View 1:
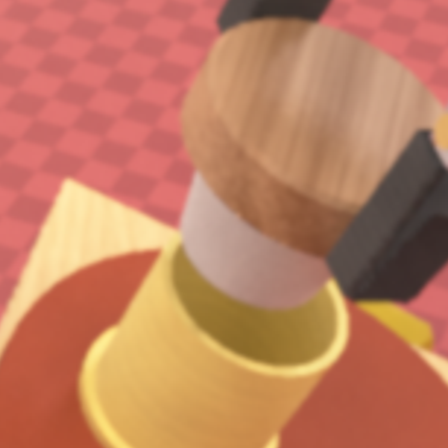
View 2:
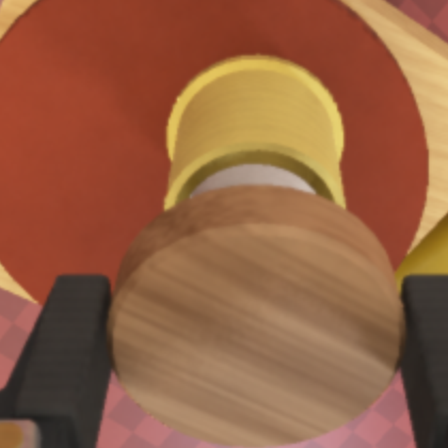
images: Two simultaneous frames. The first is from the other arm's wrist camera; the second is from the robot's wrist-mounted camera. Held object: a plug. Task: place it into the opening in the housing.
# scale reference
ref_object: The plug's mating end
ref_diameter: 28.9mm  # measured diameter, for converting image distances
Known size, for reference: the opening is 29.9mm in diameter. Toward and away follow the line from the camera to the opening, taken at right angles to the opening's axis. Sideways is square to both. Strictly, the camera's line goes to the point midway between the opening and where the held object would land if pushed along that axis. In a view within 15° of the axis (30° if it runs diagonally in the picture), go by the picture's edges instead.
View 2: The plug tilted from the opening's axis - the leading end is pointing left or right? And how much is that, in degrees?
1° left
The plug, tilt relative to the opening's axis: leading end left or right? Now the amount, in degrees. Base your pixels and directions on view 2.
1° left
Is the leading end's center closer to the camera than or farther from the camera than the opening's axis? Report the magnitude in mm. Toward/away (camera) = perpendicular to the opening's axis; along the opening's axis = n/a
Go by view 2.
6.5 mm closer
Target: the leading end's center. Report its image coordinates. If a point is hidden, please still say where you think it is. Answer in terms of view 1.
[251, 249]
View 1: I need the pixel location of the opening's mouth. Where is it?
[255, 294]
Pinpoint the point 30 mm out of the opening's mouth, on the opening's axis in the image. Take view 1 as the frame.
[342, 167]
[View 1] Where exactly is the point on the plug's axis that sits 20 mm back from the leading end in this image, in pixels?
[308, 159]
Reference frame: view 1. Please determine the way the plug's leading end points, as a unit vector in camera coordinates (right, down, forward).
[-0.31, 0.61, 0.72]
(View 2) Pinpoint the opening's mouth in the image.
[255, 223]
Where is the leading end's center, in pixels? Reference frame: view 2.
[253, 228]
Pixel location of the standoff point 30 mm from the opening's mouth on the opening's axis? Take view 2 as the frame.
[254, 334]
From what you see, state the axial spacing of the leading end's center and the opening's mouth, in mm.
11.1
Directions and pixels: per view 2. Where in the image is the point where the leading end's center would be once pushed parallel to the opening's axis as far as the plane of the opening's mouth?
[253, 192]
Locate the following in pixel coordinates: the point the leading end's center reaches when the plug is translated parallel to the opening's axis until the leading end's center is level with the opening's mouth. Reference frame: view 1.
[221, 294]
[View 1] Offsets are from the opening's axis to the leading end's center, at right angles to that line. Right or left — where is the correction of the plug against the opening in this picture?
Right
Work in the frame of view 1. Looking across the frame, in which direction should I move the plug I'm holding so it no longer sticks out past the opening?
To the right.
